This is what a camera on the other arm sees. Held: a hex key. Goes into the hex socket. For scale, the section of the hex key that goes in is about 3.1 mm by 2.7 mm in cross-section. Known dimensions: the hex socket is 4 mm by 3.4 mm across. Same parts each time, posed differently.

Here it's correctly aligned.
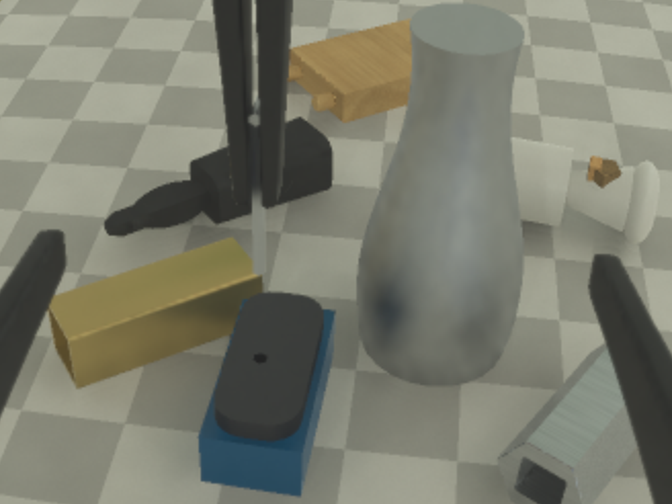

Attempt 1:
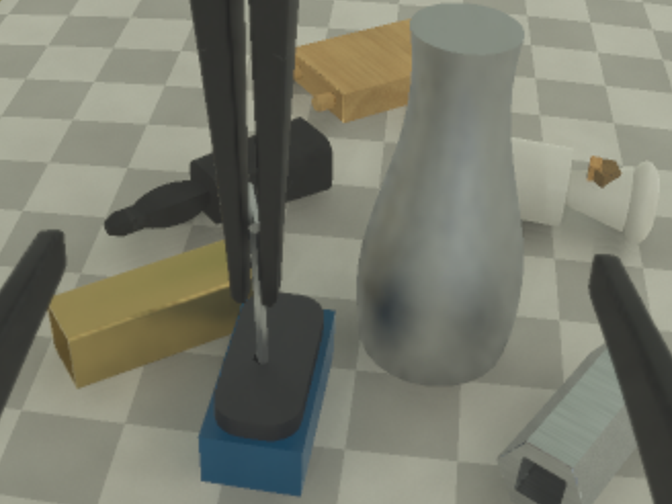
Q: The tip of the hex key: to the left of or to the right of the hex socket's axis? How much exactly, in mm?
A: 1 mm right
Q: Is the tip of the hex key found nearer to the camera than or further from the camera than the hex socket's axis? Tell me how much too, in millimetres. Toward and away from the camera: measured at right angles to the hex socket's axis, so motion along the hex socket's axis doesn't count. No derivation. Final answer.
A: 1 mm nearer

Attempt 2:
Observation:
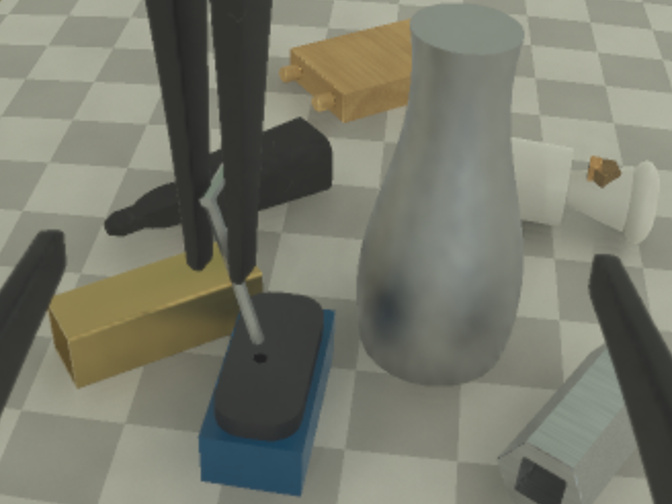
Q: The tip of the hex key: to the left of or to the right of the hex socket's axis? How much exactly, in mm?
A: 0 mm
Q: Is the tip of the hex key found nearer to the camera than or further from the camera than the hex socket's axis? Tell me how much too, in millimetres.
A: 3 mm nearer

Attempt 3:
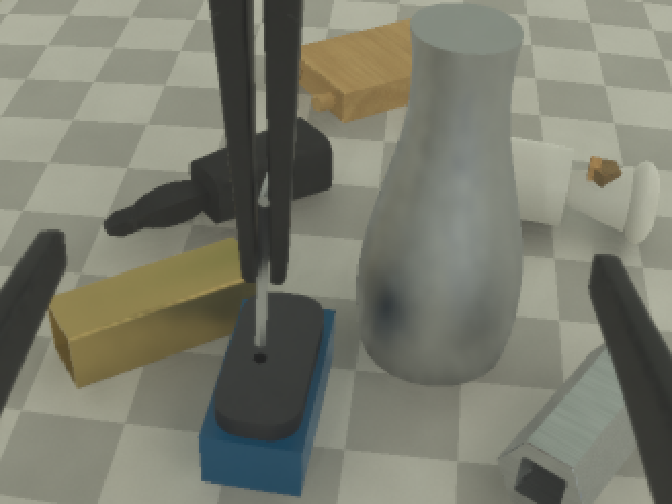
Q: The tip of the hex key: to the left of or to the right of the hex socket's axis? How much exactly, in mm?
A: 0 mm
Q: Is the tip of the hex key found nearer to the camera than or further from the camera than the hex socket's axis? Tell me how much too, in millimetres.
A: 3 mm nearer

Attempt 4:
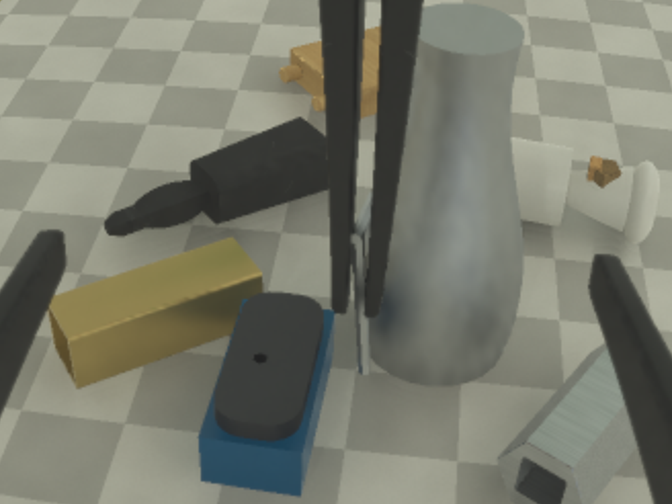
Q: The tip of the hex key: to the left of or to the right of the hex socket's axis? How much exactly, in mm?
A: 26 mm right
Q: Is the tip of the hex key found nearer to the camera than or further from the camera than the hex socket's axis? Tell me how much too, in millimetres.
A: 6 mm nearer

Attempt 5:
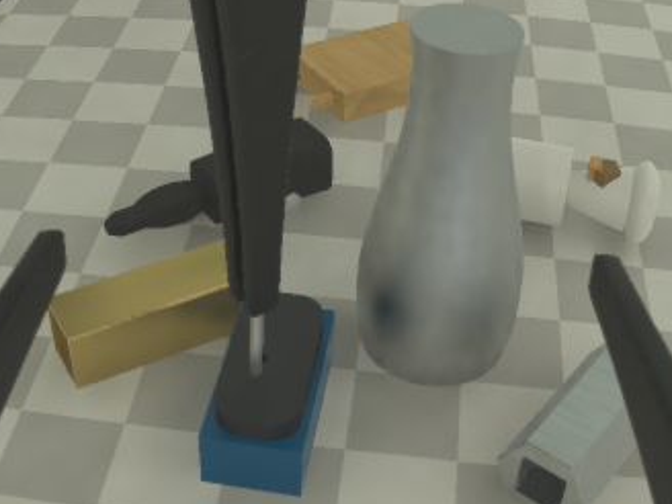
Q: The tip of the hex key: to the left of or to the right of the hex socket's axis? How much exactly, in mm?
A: 1 mm left
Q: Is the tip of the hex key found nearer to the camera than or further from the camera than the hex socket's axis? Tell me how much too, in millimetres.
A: 8 mm nearer

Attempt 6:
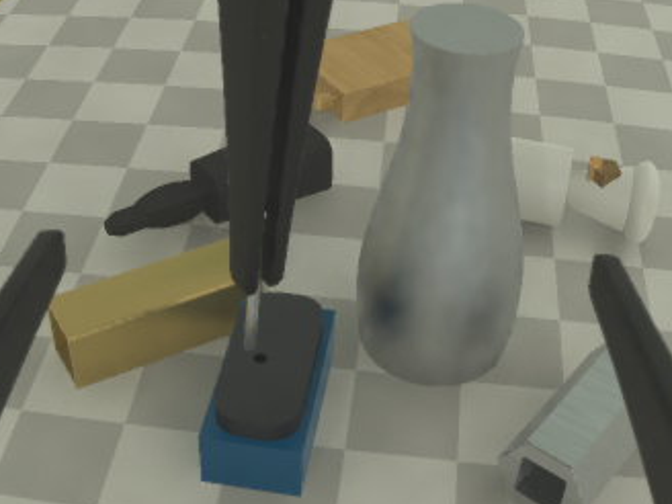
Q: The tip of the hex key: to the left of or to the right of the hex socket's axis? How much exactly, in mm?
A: 3 mm left
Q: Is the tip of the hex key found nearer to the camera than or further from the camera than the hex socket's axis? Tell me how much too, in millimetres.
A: 2 mm nearer

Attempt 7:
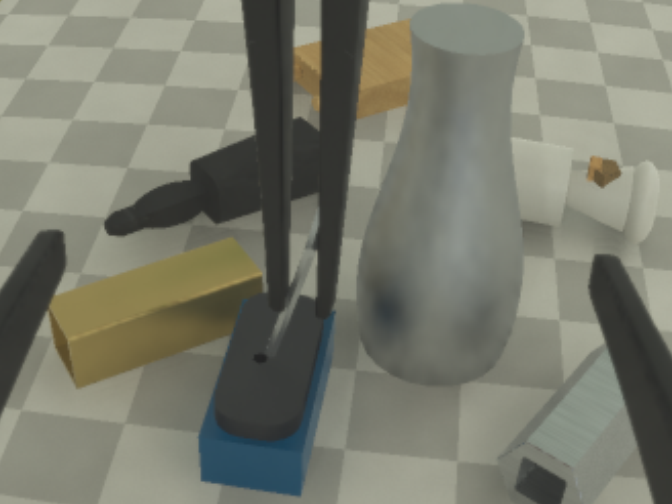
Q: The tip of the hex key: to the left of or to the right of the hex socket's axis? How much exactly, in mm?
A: 3 mm right
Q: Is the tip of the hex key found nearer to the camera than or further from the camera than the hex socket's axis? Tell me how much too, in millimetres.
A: 1 mm nearer
